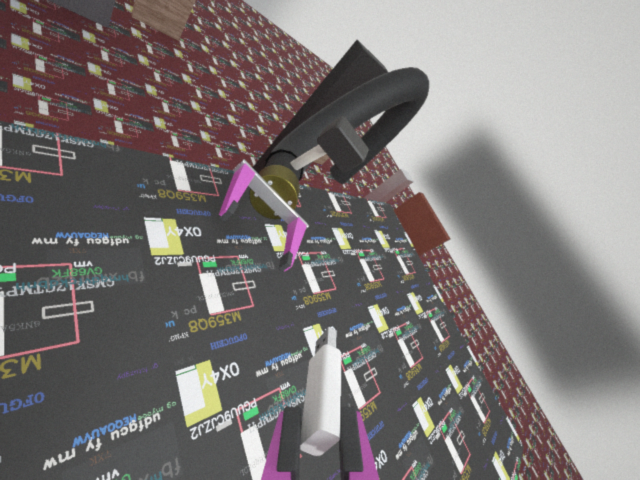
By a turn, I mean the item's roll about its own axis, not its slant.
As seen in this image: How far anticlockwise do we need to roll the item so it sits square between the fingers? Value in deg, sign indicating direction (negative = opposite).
31.5
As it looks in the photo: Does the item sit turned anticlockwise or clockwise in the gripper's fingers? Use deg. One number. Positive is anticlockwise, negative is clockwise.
-31.5
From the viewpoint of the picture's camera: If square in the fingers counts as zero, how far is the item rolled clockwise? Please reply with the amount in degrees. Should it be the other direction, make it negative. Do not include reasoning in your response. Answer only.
31.5
